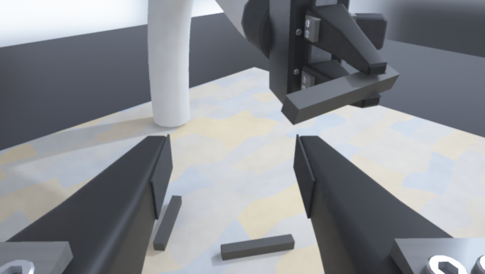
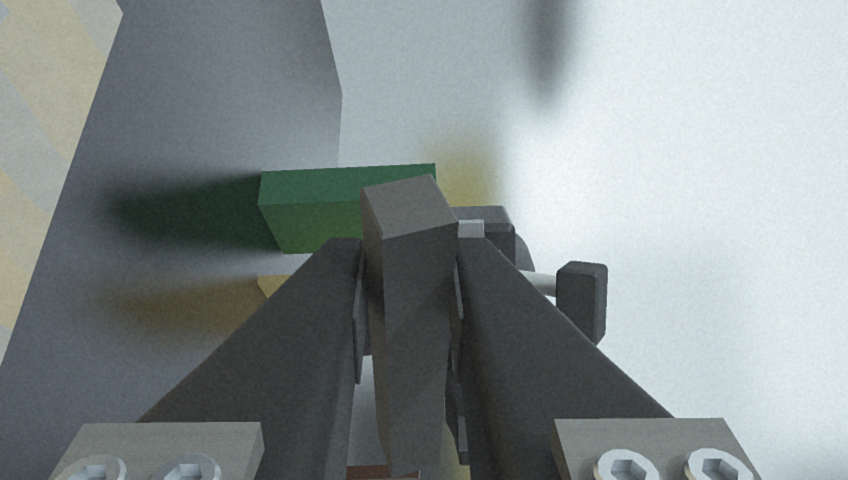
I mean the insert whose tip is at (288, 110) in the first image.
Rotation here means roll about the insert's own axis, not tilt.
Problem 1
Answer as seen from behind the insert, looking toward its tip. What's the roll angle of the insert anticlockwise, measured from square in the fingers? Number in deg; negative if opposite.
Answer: 19

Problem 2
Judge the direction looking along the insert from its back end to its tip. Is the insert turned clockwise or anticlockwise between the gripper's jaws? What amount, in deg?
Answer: anticlockwise, 19°

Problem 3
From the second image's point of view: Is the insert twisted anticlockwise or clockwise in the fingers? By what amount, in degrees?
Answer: anticlockwise, 19°

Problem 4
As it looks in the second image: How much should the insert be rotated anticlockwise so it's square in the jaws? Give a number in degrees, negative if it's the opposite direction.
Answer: -19
